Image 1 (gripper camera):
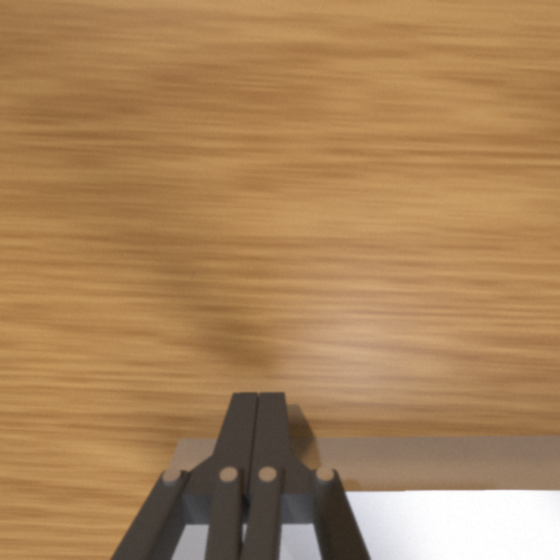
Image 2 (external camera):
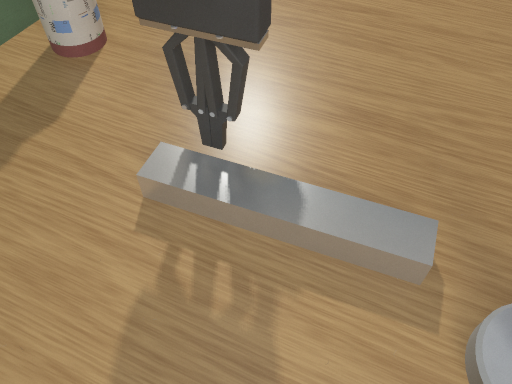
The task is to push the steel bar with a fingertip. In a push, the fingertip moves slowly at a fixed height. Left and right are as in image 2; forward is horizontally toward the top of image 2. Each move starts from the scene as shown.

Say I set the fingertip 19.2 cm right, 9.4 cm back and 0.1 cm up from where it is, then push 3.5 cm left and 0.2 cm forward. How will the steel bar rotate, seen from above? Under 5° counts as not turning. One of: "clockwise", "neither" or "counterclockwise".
neither

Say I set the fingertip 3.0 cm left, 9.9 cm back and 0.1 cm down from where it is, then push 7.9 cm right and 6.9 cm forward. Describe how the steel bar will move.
It slides, and turns clockwise by about 30° (seen from above).

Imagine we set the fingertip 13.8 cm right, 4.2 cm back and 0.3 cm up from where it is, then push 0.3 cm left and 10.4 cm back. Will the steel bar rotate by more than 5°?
Yes.

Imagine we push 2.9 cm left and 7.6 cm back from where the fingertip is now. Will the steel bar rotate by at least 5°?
Yes.

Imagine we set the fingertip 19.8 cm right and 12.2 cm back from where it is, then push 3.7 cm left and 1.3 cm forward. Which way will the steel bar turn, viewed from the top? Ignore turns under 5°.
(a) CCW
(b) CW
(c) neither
c

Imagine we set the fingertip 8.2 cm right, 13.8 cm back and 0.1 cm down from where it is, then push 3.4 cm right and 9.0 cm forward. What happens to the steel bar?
It slides, and turns counterclockwise by about 30° (seen from above).

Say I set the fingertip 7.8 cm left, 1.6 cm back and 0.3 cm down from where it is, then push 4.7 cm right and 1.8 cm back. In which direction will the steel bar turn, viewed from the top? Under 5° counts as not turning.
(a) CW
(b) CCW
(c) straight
c

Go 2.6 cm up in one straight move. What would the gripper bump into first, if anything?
Nothing

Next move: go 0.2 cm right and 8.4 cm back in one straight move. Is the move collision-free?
No
